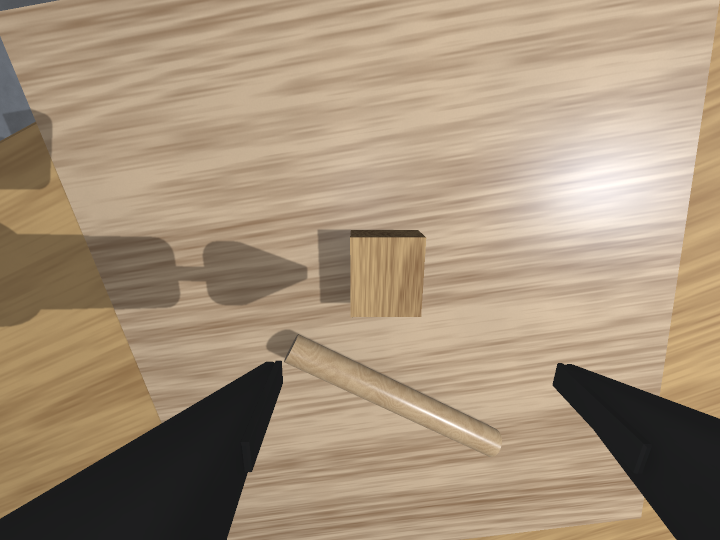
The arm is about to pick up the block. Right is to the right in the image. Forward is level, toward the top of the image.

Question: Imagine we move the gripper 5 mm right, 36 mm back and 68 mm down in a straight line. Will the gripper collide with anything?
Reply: No.
